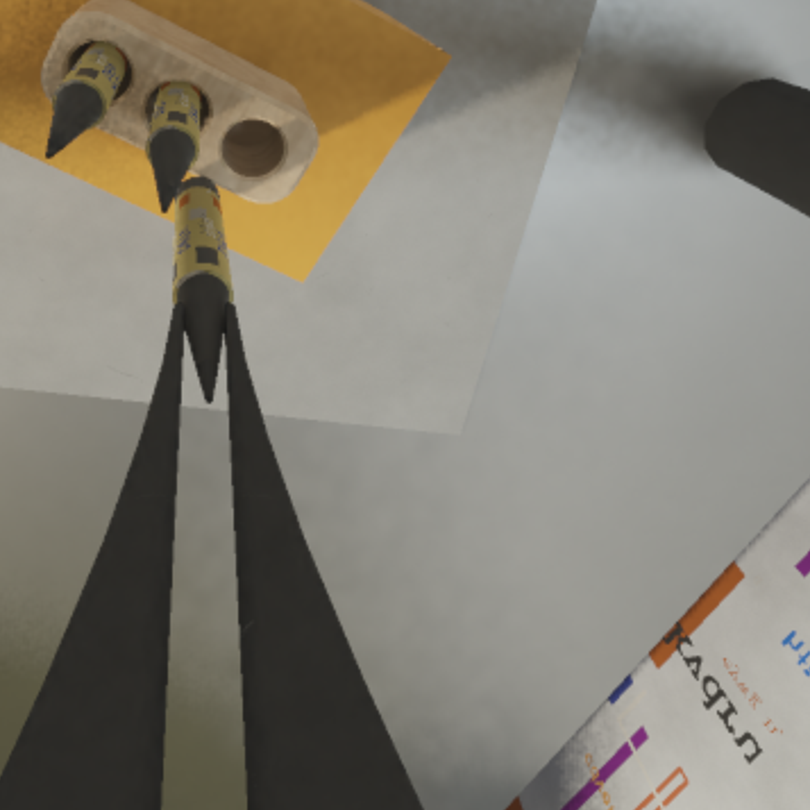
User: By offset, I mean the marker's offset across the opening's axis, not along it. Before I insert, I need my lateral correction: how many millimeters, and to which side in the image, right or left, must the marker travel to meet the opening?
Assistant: 19.2 mm, right
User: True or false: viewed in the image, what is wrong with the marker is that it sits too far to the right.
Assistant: False
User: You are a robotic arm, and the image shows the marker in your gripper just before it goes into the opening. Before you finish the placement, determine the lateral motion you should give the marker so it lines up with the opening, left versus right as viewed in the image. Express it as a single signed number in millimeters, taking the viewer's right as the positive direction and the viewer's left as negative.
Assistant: +19.2 mm
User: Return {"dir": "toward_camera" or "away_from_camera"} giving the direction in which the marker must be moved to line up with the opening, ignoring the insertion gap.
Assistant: {"dir": "toward_camera"}
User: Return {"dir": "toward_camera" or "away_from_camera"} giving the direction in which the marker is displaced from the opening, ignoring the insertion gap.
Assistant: {"dir": "away_from_camera"}
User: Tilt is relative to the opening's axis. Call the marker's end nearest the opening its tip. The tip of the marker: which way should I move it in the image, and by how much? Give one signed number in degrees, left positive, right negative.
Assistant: -2°
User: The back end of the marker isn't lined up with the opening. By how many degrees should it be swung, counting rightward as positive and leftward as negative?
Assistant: -2°
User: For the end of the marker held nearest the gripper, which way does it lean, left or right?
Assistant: right
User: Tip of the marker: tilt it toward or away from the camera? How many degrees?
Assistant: Toward, 3°
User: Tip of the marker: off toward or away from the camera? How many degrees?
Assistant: Away, 3°
